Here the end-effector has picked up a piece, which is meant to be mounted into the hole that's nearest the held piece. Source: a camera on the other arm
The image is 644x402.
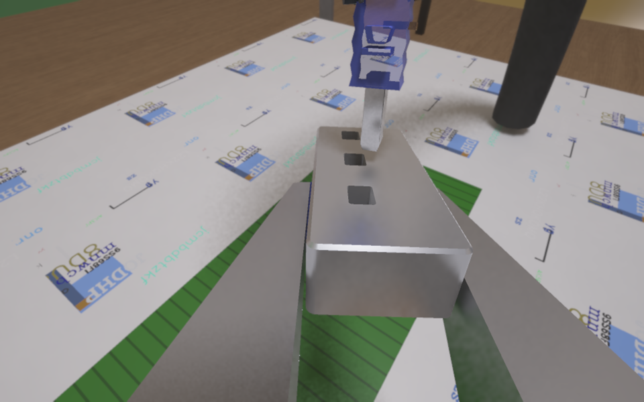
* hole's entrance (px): (354, 159)
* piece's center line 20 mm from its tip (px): (377, 82)
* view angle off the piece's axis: 70°
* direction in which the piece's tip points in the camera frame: [-0.03, 0.87, 0.50]
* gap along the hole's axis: 4.3 mm
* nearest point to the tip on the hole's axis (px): (355, 146)
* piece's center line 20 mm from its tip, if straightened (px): (378, 82)
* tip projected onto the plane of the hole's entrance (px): (369, 159)
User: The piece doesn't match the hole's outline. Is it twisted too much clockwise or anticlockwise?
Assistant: clockwise
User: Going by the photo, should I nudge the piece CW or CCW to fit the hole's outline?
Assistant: Nudge it 16° CCW.
